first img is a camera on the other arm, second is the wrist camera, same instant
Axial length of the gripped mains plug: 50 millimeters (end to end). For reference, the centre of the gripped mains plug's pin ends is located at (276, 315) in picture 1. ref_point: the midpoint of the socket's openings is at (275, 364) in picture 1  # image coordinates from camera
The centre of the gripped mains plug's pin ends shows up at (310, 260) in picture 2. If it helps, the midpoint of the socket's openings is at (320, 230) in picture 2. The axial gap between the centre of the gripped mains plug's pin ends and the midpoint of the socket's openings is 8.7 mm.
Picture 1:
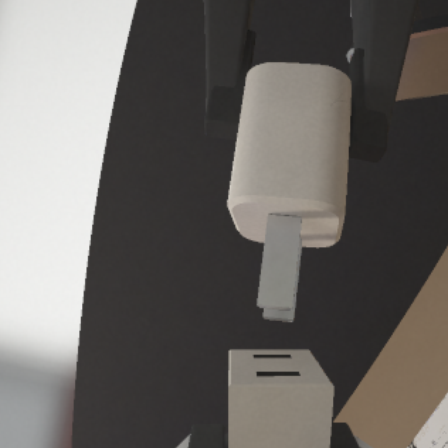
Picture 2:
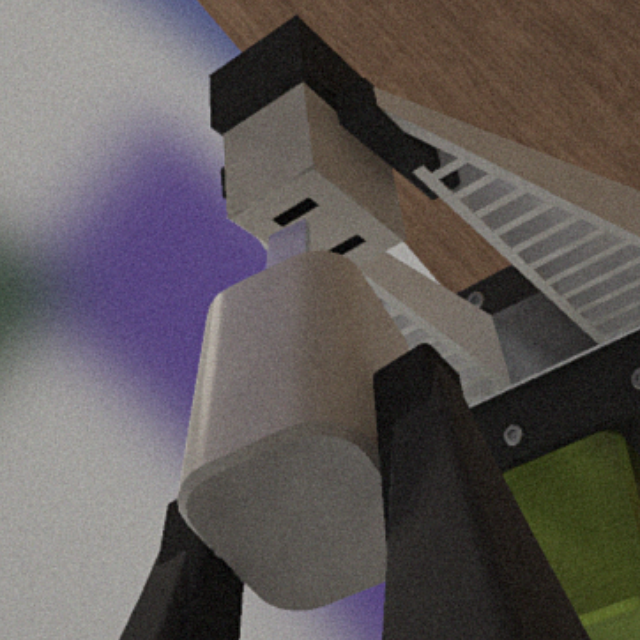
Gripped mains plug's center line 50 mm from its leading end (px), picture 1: (299, 96)
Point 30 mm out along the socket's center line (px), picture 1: (277, 201)
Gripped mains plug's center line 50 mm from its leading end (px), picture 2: (309, 525)
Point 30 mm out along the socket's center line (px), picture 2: (341, 395)
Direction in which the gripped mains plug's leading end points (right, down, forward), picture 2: [-0.06, -0.48, 0.87]
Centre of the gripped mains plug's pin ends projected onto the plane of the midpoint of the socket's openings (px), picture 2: (305, 217)
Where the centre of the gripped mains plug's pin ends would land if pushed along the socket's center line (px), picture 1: (275, 358)
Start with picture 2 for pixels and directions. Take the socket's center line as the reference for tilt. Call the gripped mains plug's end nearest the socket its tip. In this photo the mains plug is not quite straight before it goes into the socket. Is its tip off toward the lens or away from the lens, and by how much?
Away from the lens, 19°
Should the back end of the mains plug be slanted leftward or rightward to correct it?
It should be slanted rightward.
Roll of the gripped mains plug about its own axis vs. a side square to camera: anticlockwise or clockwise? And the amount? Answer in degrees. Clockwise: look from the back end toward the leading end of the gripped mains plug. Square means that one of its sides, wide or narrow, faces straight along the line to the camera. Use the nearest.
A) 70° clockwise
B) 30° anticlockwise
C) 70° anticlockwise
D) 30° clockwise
B
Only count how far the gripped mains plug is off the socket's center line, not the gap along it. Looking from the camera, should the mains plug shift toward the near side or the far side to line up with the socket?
Far side
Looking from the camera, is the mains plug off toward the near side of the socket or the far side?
Near side
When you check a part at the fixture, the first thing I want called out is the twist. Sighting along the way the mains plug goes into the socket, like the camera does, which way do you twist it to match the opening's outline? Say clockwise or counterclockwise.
counterclockwise
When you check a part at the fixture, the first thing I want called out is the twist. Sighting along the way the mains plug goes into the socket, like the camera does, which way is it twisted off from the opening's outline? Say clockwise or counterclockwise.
clockwise
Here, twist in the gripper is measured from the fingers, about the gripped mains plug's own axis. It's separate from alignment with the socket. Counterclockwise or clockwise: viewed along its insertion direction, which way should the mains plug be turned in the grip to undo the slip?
It should be turned counterclockwise in the grip.
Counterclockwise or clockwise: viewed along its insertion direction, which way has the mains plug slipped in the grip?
It has slipped clockwise in the grip.
